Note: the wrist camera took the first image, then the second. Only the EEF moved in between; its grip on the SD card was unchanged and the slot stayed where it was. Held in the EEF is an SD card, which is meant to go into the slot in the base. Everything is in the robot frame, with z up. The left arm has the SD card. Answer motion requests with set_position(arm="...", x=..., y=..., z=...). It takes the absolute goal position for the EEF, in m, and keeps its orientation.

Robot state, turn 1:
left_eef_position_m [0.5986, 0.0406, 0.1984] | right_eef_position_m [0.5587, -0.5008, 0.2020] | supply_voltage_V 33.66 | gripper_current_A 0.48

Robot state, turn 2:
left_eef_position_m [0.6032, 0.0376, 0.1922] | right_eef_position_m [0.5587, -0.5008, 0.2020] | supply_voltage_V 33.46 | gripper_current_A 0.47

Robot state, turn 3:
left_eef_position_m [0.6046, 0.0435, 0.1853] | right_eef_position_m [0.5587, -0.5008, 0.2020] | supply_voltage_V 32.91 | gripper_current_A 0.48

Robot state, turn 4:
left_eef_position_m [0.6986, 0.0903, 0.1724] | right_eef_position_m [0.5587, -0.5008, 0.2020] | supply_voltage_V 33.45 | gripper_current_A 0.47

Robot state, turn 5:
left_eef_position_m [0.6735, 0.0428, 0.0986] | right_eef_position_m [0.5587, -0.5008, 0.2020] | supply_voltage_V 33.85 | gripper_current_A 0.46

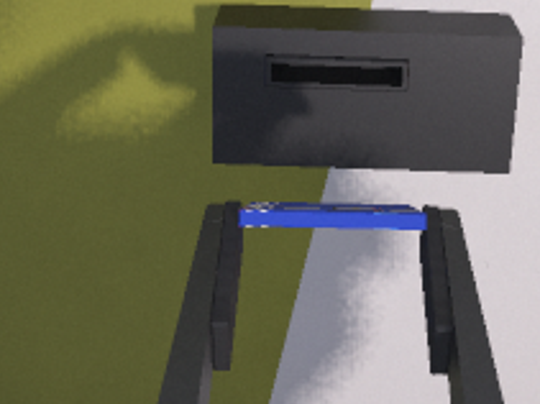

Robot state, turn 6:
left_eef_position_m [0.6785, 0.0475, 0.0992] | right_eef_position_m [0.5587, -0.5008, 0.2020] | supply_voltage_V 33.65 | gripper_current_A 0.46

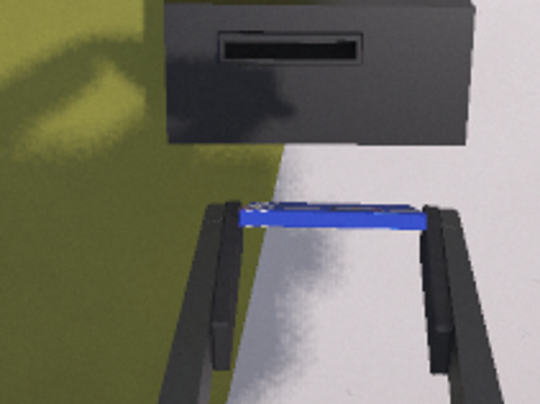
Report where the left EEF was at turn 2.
[0.6032, 0.0376, 0.1922]
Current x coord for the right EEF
0.5587
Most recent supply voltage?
33.65 V
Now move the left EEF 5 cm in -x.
set_position(arm="left", x=0.6285, y=0.0475, z=0.0992)
